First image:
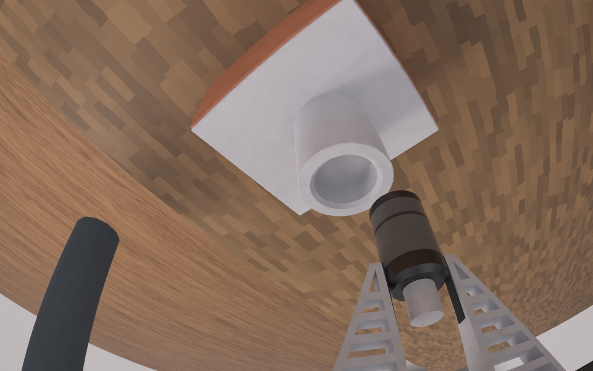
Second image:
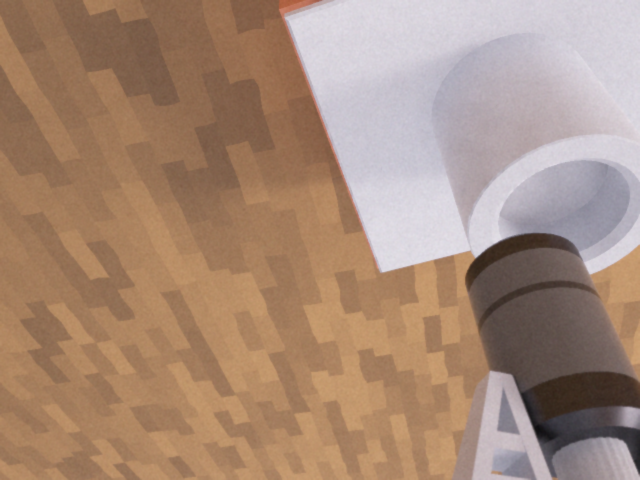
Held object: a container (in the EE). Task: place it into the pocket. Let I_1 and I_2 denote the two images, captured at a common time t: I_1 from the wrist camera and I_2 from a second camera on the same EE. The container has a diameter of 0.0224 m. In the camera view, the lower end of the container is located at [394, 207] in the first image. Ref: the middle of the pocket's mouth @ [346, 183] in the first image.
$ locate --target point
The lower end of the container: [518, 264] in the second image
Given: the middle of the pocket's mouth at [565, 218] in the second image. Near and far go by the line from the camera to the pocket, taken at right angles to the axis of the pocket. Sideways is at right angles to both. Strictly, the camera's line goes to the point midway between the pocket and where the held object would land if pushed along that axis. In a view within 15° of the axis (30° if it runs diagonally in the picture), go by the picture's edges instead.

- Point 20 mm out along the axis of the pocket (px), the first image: [354, 216]
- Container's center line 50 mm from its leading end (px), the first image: [426, 316]
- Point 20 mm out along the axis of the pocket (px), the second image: [598, 282]
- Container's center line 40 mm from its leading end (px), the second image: [590, 459]
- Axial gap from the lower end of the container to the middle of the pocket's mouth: 1.8 cm
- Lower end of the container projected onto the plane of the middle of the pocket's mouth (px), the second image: [496, 206]
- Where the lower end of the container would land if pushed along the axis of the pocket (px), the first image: [383, 178]
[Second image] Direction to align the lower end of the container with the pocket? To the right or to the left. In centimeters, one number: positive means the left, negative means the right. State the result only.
-1.2
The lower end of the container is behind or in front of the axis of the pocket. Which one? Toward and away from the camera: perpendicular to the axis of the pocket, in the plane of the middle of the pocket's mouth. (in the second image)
In front
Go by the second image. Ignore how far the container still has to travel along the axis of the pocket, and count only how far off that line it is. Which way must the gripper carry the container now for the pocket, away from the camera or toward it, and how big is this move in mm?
Away from the camera, 12 mm.
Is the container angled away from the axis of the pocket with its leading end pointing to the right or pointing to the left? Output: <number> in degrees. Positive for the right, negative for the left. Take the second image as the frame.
+1
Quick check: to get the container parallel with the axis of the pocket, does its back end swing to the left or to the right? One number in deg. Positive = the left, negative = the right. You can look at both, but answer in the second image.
-1
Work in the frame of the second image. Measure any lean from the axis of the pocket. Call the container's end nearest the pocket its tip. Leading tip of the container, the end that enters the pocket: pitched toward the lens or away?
Toward the lens
